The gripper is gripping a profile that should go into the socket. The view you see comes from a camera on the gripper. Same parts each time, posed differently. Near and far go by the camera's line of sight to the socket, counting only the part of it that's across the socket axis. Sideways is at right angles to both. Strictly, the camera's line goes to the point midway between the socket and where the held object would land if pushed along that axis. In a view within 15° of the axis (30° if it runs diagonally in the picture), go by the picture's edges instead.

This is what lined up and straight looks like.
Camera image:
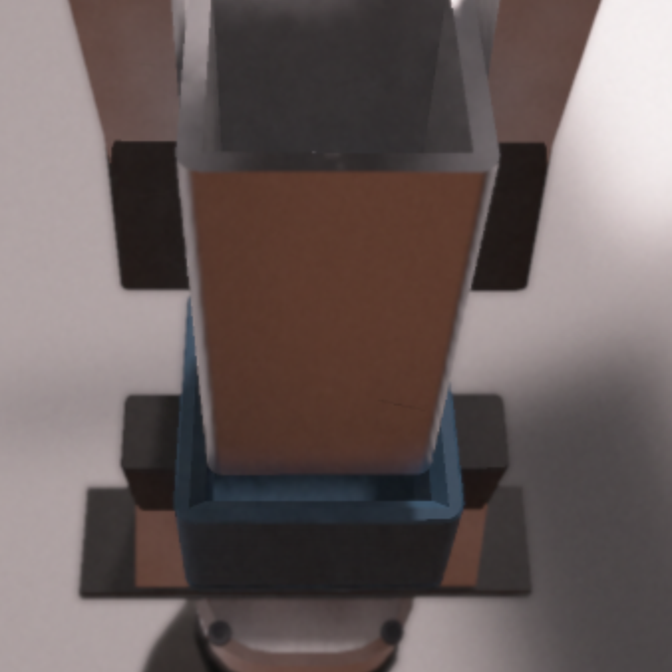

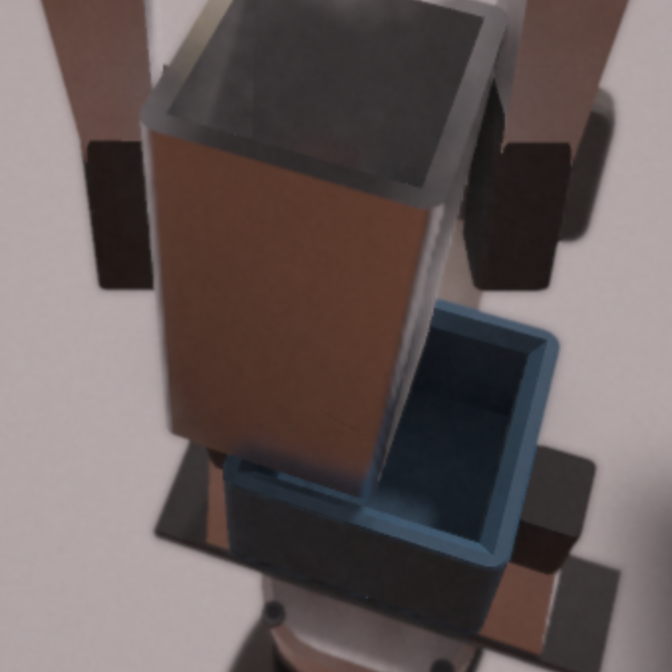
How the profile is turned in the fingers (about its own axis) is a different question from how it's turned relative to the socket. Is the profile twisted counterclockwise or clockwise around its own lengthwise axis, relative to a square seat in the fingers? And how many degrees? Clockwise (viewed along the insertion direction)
19° clockwise

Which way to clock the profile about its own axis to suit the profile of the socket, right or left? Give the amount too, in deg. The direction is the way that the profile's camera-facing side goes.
0°

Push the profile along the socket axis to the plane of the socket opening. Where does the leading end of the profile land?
(300, 378)

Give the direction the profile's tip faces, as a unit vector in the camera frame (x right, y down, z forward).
[-0.06, 0.61, 0.79]

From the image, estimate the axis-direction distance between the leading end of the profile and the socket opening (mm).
0.8

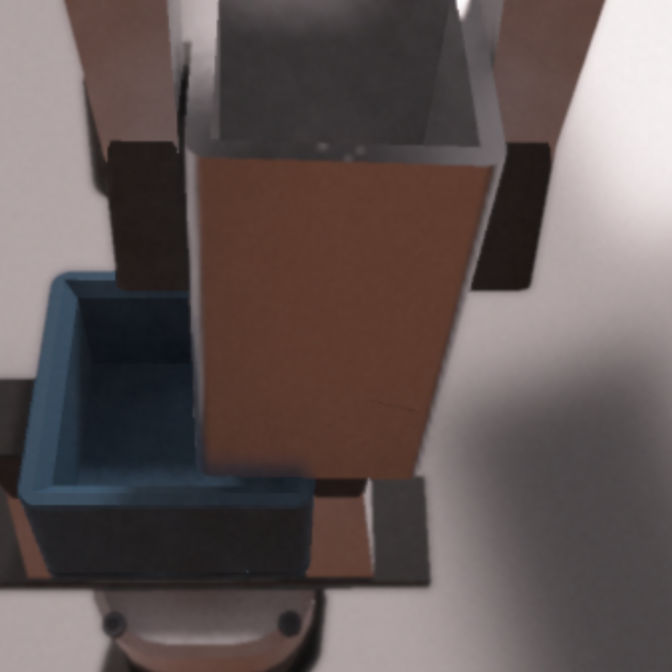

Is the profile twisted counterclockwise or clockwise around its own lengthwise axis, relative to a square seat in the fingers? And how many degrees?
0°

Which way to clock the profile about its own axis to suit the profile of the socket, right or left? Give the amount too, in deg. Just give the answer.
0°

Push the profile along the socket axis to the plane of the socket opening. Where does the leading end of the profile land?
(307, 385)

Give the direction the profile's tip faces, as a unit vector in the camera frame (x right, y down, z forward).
[-0.05, 0.64, 0.76]

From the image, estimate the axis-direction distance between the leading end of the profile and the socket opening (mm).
1.1

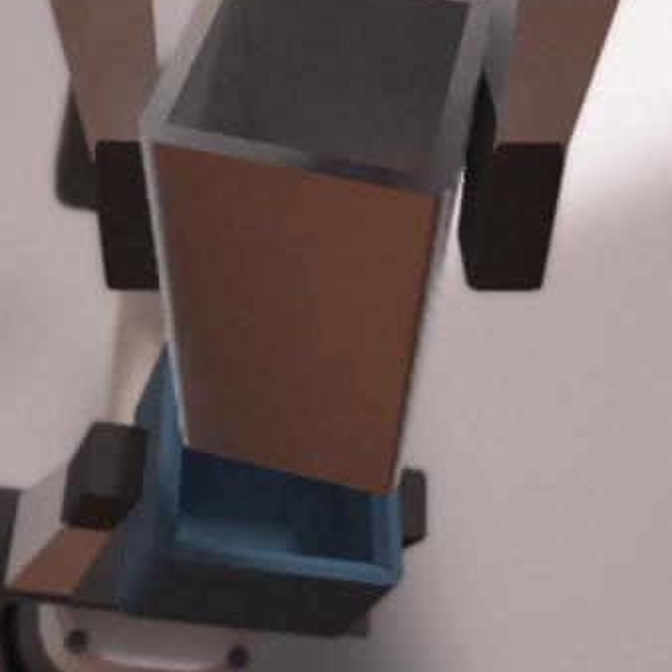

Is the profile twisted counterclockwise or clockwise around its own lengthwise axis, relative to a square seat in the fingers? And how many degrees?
15° clockwise

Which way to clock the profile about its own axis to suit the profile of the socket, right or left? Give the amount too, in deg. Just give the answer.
15° right

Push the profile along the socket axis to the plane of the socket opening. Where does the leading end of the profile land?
(263, 449)

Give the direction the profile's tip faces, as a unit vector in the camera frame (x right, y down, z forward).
[-0.02, 0.62, 0.78]

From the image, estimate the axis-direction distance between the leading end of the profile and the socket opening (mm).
22.7

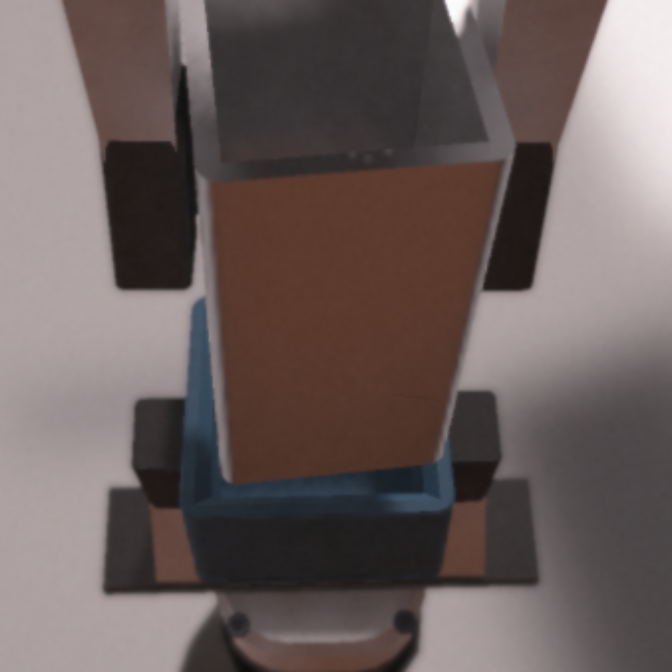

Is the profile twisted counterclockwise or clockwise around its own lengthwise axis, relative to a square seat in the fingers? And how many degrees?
6° counterclockwise

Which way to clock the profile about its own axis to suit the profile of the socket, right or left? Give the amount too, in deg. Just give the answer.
6° left

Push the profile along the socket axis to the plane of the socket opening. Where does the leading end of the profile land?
(321, 420)

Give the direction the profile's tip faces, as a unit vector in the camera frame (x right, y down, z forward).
[-0.02, 0.62, 0.78]

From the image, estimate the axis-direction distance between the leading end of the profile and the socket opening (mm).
12.1

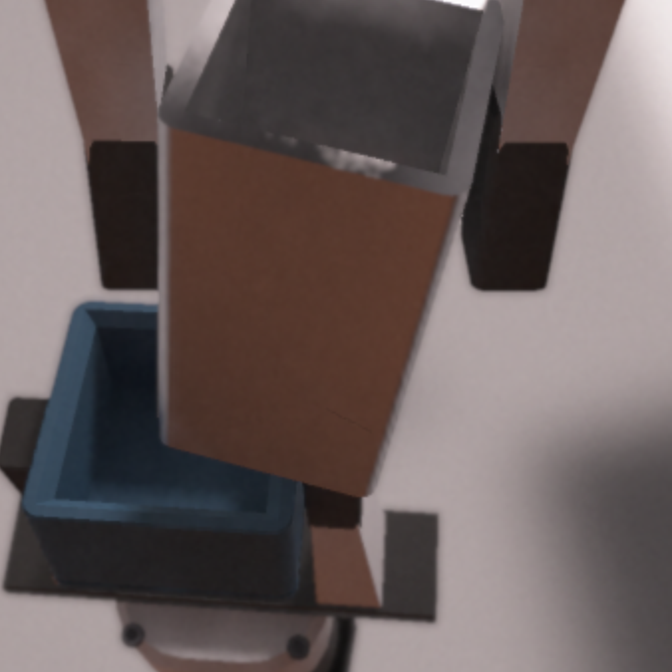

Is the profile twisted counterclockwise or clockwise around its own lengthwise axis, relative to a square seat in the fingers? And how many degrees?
14° clockwise

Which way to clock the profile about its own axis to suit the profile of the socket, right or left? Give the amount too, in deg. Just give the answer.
9° right

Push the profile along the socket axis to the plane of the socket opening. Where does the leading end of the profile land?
(293, 428)

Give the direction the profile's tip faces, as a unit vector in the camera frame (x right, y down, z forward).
[-0.09, 0.63, 0.77]

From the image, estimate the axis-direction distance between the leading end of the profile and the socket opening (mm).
13.2
